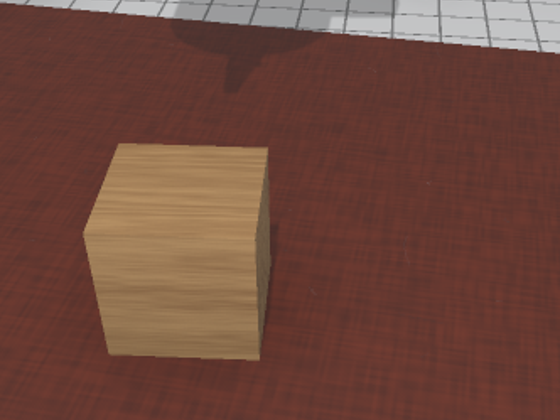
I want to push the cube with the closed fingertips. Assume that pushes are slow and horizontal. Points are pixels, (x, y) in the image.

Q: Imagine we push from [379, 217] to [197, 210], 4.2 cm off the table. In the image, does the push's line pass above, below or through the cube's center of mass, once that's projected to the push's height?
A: Through it

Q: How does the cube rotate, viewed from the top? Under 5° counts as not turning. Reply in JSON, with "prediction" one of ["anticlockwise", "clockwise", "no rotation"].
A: {"prediction": "no rotation"}
